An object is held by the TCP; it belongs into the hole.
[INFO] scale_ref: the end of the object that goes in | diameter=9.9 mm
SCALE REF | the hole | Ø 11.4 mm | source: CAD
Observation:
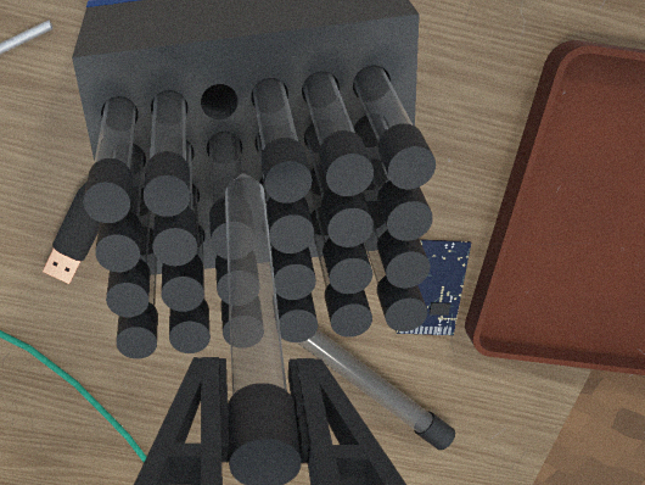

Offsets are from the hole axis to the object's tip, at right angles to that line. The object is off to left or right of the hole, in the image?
Right
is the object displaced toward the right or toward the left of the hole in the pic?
toward the right
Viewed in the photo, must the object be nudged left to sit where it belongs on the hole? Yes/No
Yes
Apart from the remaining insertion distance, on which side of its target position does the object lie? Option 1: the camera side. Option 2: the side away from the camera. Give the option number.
2
